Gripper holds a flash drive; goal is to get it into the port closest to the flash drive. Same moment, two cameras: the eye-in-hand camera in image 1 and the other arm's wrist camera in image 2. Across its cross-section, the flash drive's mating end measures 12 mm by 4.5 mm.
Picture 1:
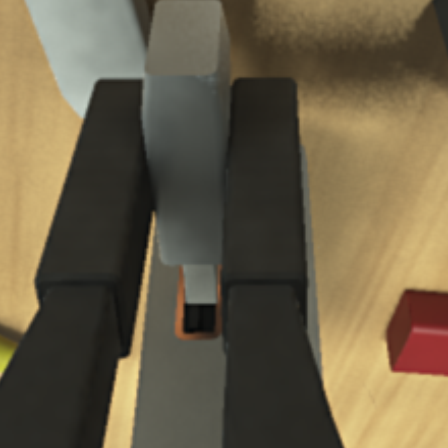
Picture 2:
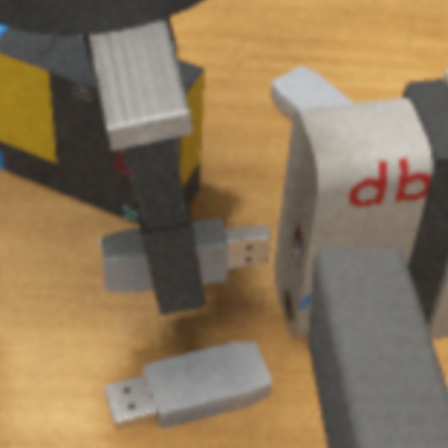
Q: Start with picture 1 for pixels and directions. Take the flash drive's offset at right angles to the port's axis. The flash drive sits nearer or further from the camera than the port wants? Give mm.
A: Nearer, 1 mm.
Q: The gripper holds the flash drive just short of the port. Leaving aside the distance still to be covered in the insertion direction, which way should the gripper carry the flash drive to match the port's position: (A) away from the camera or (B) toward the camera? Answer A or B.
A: A
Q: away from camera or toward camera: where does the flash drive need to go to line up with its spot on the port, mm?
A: away from camera, 1 mm
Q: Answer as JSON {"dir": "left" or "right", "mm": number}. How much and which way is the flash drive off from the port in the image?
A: {"dir": "right", "mm": 1}
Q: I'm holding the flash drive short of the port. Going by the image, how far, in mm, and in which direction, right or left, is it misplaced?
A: 1 mm, right
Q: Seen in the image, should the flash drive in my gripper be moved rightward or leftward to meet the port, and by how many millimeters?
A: Leftward, 1 mm
